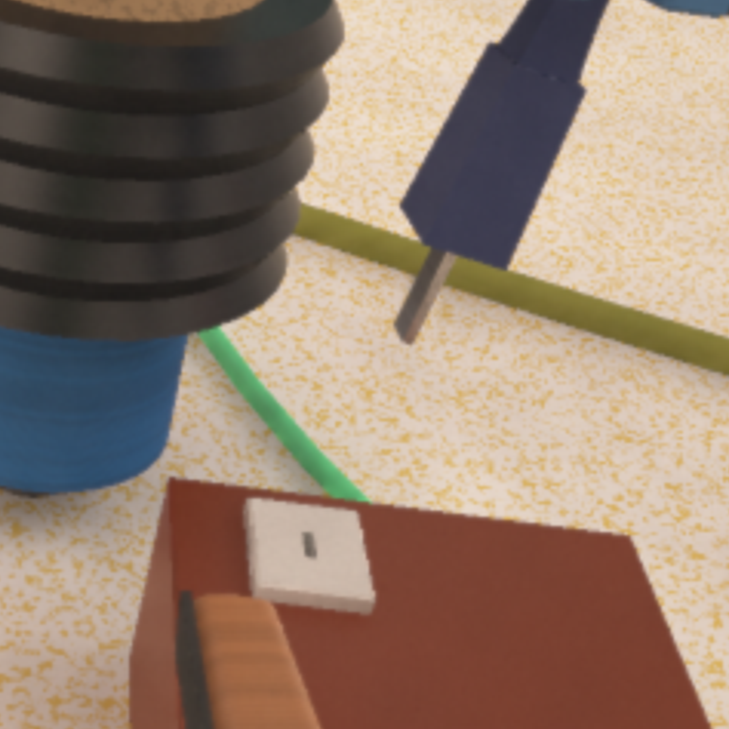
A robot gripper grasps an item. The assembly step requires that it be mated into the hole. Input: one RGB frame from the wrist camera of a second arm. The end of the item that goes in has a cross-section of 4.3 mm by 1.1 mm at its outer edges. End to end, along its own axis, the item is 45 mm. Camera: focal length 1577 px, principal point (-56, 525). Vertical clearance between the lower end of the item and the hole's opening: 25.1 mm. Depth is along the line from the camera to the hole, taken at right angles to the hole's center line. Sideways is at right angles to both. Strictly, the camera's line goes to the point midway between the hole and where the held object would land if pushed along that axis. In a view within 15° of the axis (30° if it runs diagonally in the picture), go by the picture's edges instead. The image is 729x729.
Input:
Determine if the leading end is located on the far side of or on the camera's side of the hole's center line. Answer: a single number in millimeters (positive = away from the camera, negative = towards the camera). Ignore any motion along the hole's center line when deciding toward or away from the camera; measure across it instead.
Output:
+4
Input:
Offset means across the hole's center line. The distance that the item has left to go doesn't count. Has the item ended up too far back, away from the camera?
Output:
Yes
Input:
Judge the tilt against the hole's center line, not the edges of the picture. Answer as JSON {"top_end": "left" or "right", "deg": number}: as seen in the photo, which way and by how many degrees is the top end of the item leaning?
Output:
{"top_end": "right", "deg": 8.9}
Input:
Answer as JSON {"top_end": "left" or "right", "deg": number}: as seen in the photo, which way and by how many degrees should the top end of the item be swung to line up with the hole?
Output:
{"top_end": "left", "deg": 8.9}
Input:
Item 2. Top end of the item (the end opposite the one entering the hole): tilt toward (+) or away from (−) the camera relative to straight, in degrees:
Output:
-9.6°
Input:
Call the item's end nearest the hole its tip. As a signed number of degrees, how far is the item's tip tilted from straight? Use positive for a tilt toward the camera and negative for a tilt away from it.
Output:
+9.6°
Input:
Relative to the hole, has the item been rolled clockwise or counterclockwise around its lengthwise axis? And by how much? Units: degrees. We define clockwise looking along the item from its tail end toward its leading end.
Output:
Hard to tell from this view: probably between 5.0° clockwise and 27.0° counterclockwise. A closer look or another angle would help.
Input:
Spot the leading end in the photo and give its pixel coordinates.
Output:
(402, 335)
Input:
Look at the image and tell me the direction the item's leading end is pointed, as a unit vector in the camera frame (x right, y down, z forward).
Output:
[-0.29, 0.82, 0.50]
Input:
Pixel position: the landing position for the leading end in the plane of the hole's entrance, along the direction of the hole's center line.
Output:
(341, 534)
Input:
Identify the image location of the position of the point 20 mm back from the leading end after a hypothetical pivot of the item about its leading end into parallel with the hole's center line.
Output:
(460, 147)
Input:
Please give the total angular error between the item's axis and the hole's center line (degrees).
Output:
13.1°
